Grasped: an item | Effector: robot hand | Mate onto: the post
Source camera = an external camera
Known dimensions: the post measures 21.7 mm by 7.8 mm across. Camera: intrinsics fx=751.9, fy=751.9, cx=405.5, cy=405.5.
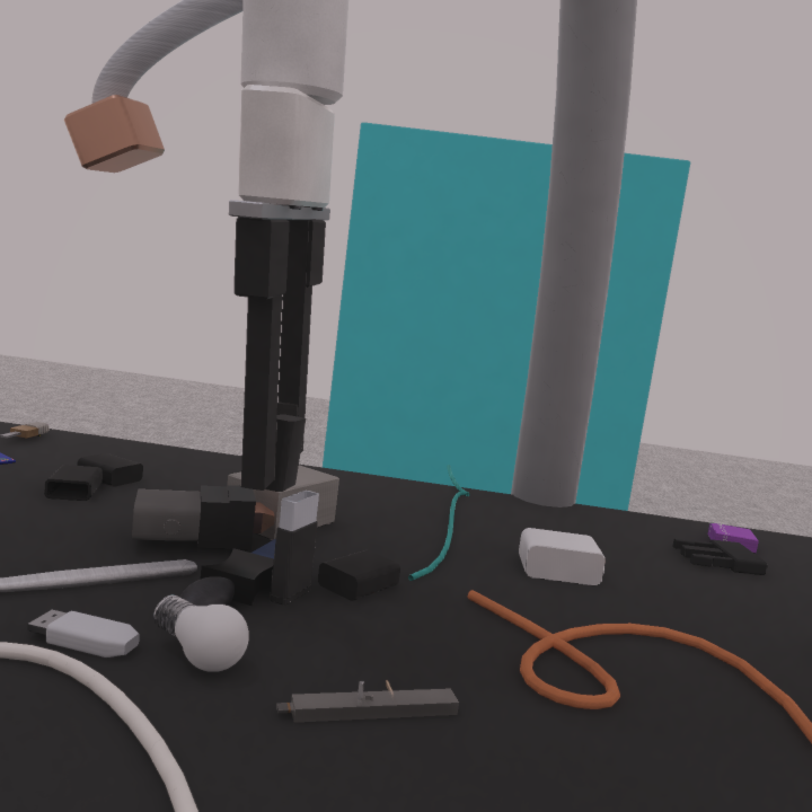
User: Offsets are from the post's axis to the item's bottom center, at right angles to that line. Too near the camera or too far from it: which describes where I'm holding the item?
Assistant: Too far from it.
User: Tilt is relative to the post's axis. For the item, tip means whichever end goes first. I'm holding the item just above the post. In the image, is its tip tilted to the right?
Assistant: No
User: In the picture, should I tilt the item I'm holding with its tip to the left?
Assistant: No
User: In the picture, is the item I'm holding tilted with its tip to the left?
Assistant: Yes
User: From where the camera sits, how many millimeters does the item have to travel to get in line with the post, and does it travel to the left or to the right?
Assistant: 11.7 mm, to the right
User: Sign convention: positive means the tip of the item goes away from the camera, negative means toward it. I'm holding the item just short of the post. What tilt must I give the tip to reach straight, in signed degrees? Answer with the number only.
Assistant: 5
